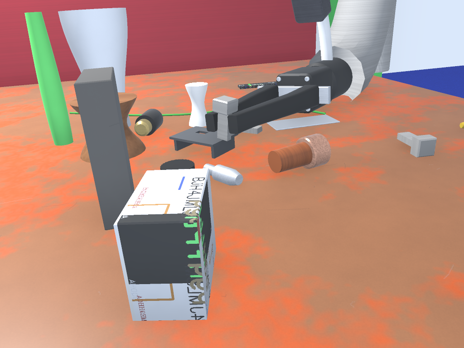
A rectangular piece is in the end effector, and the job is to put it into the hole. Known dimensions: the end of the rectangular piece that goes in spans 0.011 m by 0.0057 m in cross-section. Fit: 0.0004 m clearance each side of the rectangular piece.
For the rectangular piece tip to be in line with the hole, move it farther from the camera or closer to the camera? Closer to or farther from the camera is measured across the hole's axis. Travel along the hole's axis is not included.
farther

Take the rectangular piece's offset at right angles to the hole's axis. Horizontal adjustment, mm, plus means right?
-19.6 mm

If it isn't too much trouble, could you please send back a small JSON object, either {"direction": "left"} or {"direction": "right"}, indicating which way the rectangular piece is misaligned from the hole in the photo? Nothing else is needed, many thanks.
{"direction": "right"}

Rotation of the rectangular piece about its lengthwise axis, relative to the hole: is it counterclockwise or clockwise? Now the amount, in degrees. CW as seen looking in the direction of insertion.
Can't tell exactly from this view: probably between 10.0 deg clockwise and 28.0 deg counterclockwise. A closer look or another angle would help.
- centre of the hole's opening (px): [202, 132]
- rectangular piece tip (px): [224, 138]
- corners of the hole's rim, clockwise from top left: [195, 132], [199, 130], [208, 132], [204, 134]
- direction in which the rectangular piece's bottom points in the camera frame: [-0.05, 0.89, 0.46]
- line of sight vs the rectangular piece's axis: 67.8 deg
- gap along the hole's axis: 2.0 mm
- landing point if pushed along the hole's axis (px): [224, 141]
